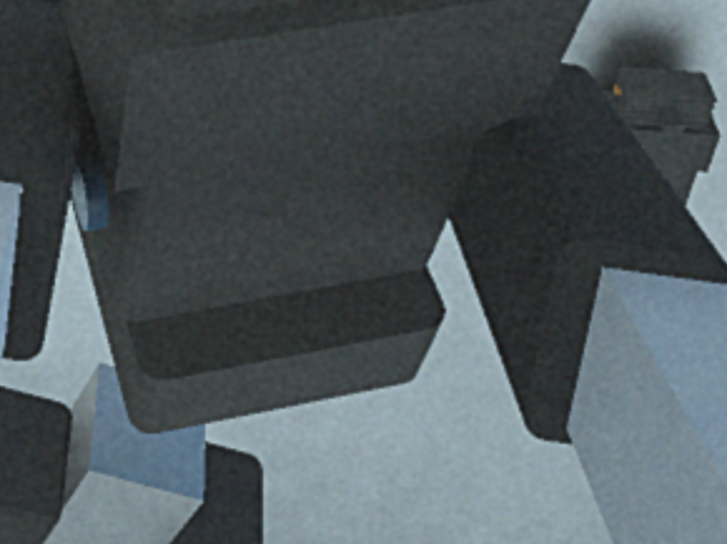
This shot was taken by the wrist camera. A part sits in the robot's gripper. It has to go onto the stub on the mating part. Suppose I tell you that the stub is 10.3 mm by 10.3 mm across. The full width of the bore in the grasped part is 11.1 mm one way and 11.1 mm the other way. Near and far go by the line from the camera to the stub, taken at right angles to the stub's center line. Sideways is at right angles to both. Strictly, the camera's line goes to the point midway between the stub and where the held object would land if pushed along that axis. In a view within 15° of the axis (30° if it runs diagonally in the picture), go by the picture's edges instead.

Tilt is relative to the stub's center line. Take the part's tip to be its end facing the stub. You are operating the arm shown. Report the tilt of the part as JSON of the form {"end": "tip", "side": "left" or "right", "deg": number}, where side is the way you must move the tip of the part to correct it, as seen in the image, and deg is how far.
{"end": "tip", "side": "left", "deg": 9.6}

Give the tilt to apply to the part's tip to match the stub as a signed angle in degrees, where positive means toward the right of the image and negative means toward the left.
-9.6°

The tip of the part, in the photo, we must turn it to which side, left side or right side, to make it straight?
left

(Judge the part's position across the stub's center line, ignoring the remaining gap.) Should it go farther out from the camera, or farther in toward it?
Farther out from the camera, 1.4 mm.

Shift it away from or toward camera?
Away

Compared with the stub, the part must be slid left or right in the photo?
Right

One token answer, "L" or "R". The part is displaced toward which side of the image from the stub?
L

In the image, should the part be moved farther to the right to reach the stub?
Yes

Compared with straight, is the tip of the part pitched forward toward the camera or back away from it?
The tip is pitched back away from the camera.

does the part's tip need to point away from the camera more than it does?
no

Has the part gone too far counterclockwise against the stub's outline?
Yes

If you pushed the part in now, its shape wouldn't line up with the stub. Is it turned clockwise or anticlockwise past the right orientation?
It's turned anticlockwise past it.

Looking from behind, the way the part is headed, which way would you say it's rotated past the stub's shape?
Counterclockwise.

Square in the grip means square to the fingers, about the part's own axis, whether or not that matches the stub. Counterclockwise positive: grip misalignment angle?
+20.2°

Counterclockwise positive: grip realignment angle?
-20.2°

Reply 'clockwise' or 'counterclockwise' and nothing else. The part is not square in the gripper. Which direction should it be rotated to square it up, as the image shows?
clockwise
